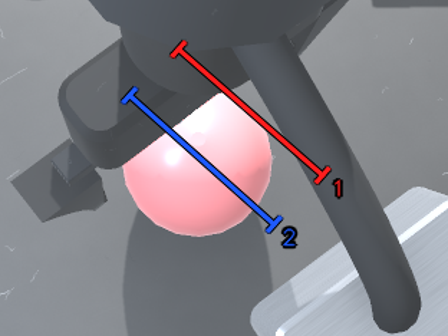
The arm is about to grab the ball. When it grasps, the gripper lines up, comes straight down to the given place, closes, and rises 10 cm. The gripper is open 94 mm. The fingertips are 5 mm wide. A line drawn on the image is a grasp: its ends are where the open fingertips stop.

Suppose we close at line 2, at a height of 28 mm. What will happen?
It's held firmly, and lifts cleanly.
